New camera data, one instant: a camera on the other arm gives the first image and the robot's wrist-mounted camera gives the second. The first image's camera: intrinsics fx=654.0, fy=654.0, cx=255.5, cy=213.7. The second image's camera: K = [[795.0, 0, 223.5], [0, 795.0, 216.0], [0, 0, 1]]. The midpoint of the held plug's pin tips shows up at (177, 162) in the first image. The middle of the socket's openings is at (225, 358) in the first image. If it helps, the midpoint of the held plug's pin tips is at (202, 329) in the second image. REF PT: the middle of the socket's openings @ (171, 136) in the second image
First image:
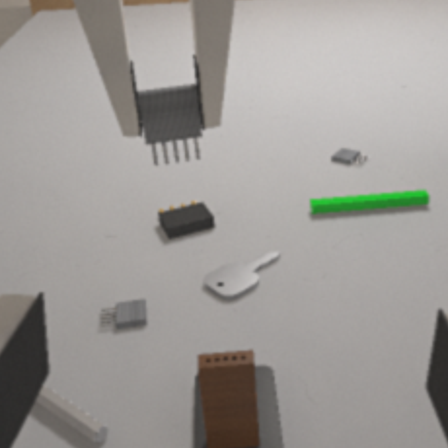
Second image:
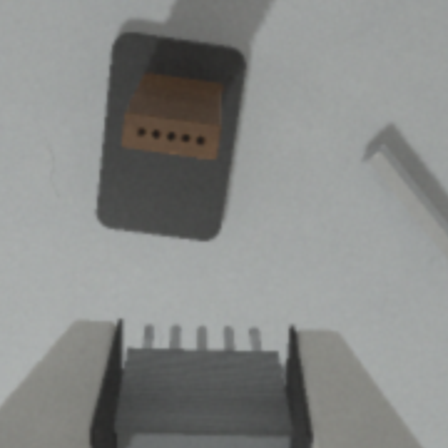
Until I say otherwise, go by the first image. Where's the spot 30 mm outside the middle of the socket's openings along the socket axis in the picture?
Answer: (220, 298)
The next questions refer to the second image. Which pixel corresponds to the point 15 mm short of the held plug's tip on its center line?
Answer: (202, 393)
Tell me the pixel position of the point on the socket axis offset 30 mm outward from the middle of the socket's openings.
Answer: (161, 176)
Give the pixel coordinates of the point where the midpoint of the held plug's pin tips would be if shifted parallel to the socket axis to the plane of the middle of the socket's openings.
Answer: (212, 147)
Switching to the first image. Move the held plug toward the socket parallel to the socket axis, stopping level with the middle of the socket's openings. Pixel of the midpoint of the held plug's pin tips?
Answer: (201, 358)
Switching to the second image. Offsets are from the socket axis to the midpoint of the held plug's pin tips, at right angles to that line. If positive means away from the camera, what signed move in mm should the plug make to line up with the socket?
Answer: -1.3 mm
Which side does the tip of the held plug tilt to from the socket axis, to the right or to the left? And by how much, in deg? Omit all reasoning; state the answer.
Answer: 2° left
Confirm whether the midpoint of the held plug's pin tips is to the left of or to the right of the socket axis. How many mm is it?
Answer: 9.9 mm right
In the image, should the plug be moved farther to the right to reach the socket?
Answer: No
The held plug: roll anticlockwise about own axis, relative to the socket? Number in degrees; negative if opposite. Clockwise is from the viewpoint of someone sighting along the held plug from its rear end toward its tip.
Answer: 6
